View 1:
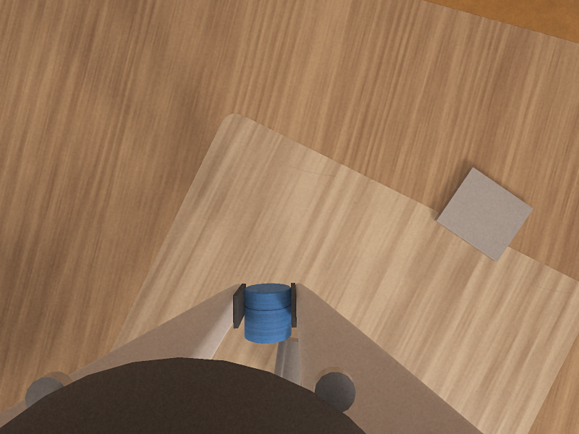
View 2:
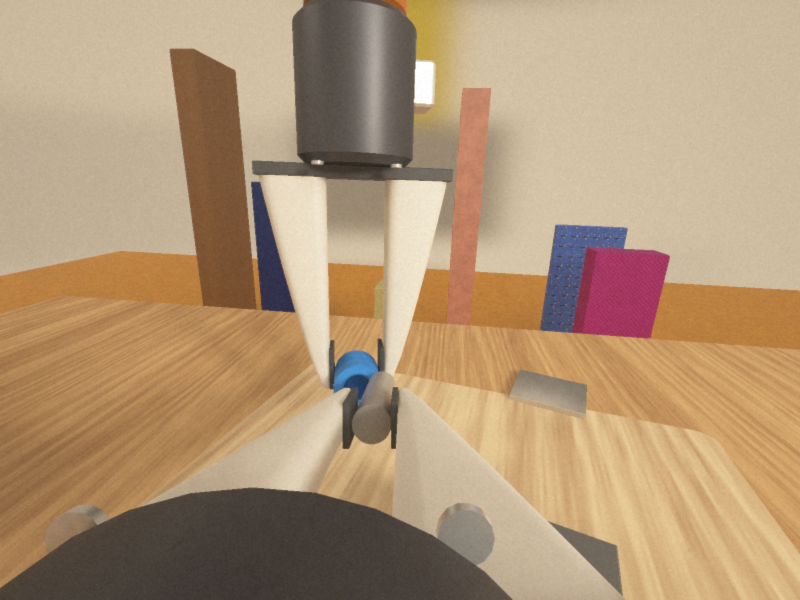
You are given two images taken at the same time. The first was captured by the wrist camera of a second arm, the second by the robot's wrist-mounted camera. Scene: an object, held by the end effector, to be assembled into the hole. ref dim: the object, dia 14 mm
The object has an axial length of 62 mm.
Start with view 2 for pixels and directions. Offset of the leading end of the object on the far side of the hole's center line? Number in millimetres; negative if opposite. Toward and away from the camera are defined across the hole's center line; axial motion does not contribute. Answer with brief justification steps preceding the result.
View 2: tip at [382, 384], hole at [357, 388]
View 1: tip at [292, 339], hole at [268, 333]
Let g be the gap along the axis, d the offset away from view 2's camera, and s the offset to the right in view 2
s ≈ 12.9 mm
In view 2 it looks -0.7 mm out along the axis: 0.45 g + 0.89 d - 0.06 s = -0.7
In view 1 it looks 3.1 mm out along the axis: 0.94 g - 0.34 d + 0.07 s = 3.1
Solving: g = 2.0 mm, d = -0.9 mm
Answer: -0.9

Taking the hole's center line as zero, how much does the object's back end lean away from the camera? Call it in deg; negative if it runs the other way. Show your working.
Tip at [382, 384]
50 mm back along its center line: [374, 414]
If it were straight, that would be at [394, 442]
The difference has a component of 28.4 px nearer to the camera
At about 2.31 px/mm, that's 28.4 / 2.31 = 12.3 mm
Its back end leans asin(12.3 / 50) = 14° that way, so its tip points further from the camera
Answer: -14
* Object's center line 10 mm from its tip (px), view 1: [289, 360]
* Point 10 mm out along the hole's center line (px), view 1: [268, 353]
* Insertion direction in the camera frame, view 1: [-0.01, -1.00, 0.07]
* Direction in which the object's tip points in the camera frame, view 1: [0.14, -0.94, 0.30]
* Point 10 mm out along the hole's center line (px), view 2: [358, 398]
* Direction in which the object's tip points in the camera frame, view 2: [0.00, 0.02, 1.00]
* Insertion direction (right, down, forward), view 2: [-0.15, -0.21, 0.97]
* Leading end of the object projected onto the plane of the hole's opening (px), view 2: [381, 383]
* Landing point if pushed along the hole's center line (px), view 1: [292, 335]

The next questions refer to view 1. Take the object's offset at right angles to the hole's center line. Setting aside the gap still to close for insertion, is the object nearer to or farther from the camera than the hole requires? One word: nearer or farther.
nearer

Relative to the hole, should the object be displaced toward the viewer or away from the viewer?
Away from the viewer
